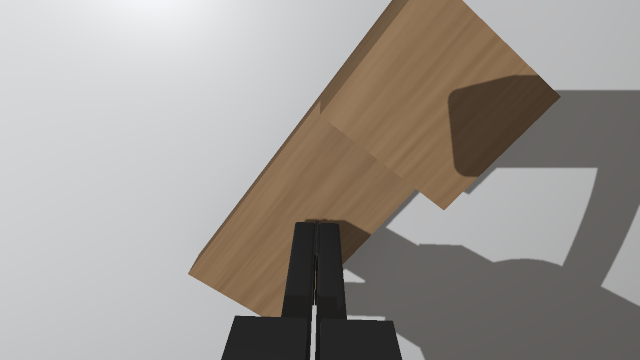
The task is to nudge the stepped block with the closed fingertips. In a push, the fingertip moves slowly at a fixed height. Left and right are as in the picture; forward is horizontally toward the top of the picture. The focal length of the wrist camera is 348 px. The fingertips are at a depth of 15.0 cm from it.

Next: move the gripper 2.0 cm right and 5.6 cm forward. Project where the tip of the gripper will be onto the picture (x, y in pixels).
(370, 116)

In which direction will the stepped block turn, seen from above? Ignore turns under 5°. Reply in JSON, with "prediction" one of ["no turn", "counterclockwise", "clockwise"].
{"prediction": "no turn"}
